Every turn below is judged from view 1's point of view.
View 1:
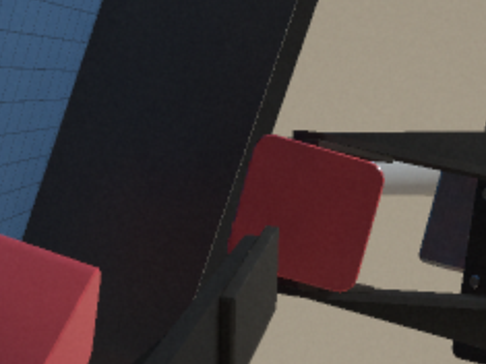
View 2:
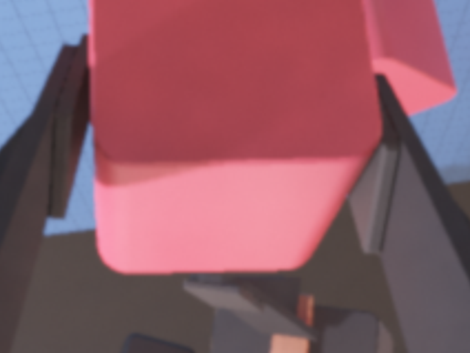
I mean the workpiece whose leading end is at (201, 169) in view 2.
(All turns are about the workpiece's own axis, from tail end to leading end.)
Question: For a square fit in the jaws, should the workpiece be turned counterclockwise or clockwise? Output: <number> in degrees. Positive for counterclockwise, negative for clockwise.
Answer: 8
